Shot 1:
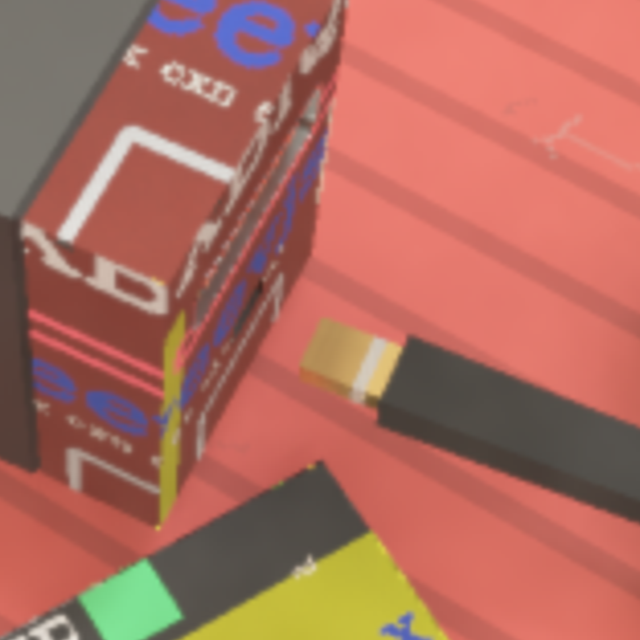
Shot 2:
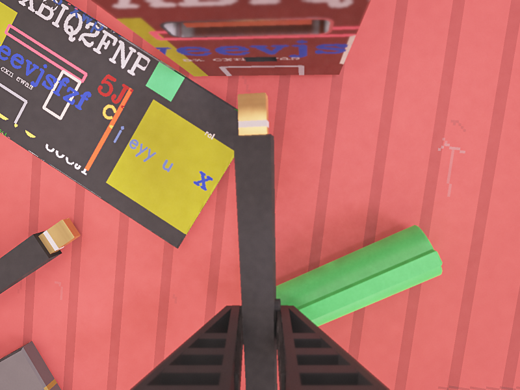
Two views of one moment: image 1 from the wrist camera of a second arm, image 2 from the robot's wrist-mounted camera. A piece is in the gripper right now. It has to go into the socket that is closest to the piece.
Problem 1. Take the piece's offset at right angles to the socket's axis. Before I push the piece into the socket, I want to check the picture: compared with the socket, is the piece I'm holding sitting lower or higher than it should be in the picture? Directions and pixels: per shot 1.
lower

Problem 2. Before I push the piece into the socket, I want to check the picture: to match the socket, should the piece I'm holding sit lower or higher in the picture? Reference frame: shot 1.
higher

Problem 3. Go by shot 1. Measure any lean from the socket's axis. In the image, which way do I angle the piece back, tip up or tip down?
Tip up

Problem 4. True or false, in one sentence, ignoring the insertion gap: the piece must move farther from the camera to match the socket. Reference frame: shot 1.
True, it must move farther from the camera.
